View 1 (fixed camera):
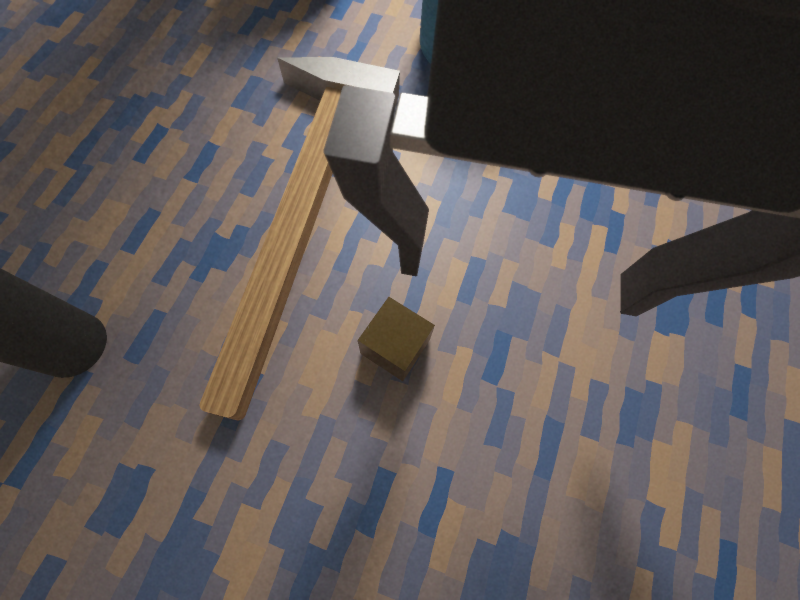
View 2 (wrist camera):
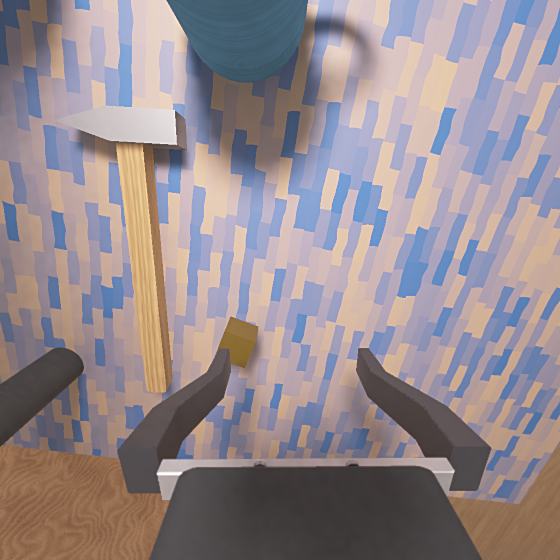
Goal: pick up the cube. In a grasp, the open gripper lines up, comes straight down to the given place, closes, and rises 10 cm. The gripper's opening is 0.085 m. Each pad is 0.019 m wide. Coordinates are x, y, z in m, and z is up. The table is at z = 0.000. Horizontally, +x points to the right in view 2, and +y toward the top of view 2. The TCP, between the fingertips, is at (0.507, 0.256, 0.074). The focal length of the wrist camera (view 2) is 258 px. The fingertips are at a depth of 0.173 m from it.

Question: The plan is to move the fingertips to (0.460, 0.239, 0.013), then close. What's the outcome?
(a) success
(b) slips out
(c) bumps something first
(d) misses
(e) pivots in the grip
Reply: a

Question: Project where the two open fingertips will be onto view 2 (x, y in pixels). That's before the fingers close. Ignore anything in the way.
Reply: (191, 337) and (284, 336)

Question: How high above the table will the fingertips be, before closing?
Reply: 0.013 m
